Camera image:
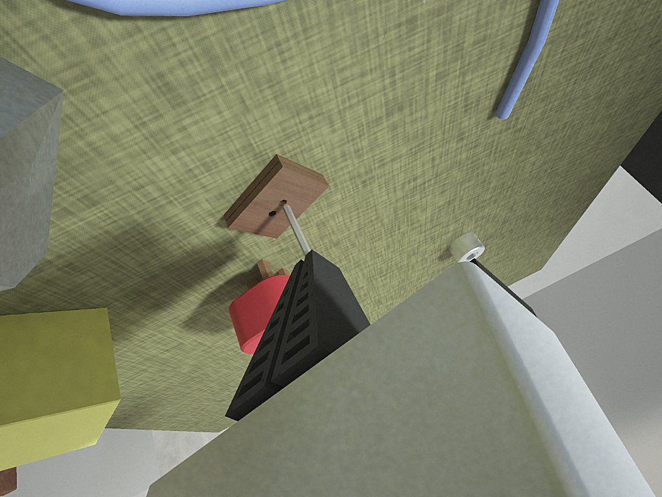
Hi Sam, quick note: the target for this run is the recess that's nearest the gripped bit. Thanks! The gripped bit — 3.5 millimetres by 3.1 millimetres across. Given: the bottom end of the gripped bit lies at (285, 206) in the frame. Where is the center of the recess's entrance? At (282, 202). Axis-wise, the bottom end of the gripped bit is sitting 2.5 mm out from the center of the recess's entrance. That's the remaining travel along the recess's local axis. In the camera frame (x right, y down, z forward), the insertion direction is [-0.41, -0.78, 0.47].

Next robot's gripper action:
It's lined up and straight, so guide it straight in.

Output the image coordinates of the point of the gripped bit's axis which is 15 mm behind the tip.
(297, 231)

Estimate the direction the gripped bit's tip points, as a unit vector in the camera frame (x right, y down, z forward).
[-0.41, -0.78, 0.47]

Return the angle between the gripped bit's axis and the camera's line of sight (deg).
54°

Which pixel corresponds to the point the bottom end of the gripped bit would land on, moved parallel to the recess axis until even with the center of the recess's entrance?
(284, 202)
